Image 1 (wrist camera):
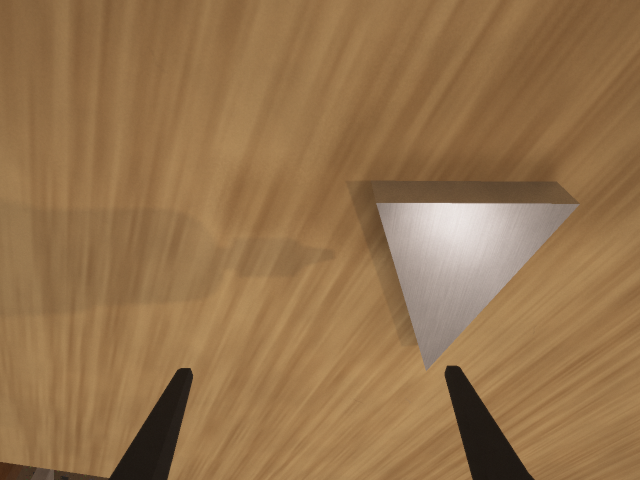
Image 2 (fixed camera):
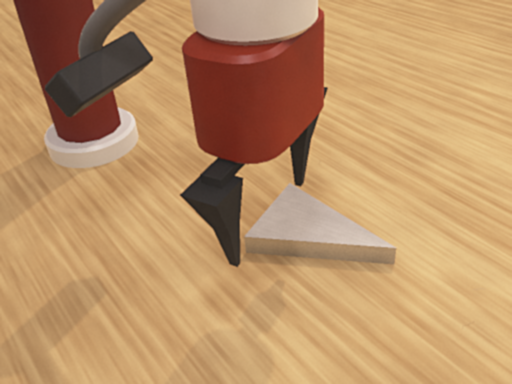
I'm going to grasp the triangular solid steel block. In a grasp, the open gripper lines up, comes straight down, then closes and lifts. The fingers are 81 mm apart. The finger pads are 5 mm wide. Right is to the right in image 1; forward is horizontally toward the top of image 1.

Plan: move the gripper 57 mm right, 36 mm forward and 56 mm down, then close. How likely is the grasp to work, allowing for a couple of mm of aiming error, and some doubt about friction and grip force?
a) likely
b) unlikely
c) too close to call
c

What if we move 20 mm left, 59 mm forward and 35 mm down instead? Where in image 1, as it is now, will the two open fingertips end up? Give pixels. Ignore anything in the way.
[113, 152] and [385, 150]
